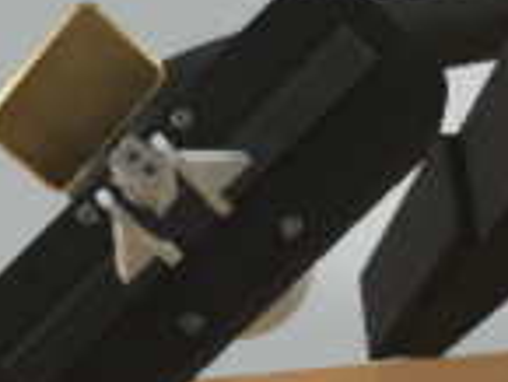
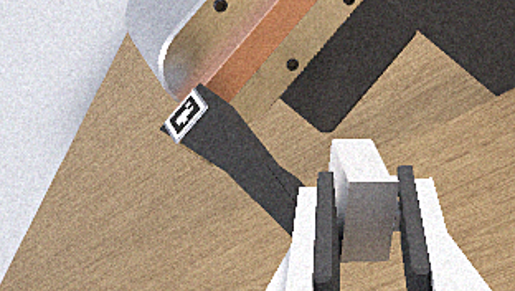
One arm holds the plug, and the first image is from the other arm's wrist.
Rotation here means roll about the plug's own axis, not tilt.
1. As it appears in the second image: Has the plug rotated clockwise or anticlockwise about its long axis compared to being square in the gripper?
Clockwise

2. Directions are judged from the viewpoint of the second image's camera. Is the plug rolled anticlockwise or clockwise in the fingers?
Clockwise

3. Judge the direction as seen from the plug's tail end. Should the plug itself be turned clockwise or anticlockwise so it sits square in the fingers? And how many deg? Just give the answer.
Anticlockwise, 10°

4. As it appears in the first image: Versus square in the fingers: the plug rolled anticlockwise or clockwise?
Anticlockwise
